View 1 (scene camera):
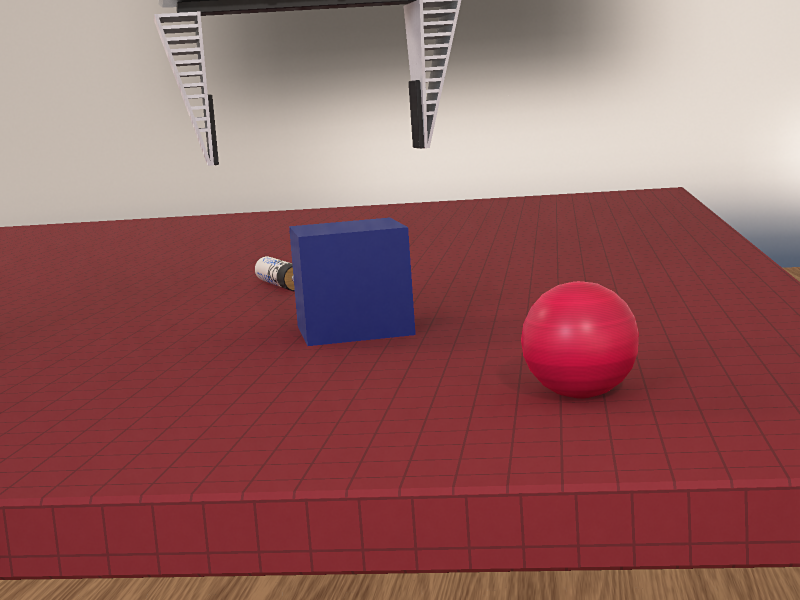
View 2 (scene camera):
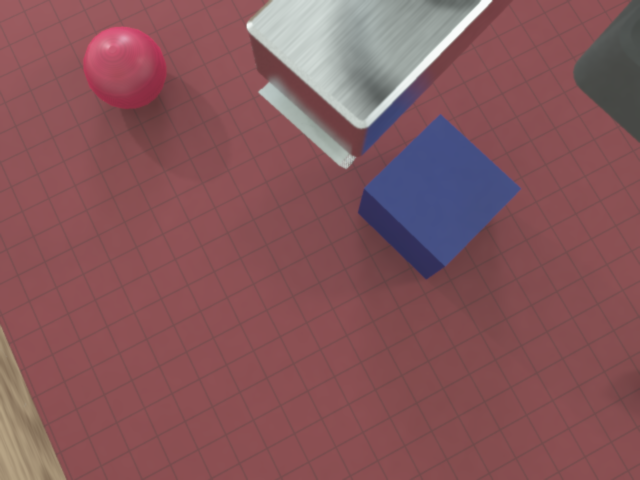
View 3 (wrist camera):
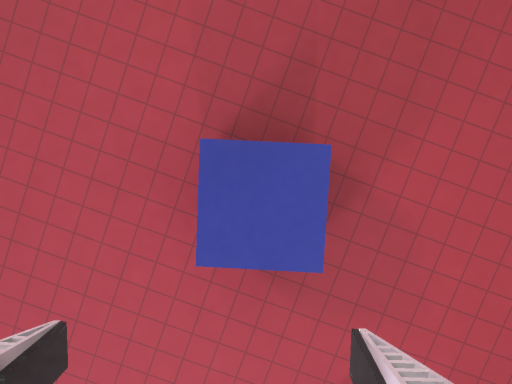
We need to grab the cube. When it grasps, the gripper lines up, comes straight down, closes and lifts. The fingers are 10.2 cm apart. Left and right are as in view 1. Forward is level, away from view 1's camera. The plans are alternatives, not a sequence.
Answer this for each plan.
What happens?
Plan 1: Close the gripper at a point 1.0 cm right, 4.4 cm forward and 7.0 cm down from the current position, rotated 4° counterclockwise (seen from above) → It's held firmly, and lifts cleanly.
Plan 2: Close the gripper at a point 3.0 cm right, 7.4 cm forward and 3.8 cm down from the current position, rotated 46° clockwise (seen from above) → The fingers miss it, and close on air.
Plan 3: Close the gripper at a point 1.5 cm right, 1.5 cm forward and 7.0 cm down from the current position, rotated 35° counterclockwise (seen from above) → It slips out as the fingers close.
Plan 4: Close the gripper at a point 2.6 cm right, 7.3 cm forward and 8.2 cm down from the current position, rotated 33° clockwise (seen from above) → It slips out as the fingers close.
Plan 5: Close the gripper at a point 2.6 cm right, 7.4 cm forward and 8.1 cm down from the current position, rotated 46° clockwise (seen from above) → It slips out as the fingers close.
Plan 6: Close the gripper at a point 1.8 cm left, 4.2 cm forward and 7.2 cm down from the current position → A finger hits the cube on the way in.
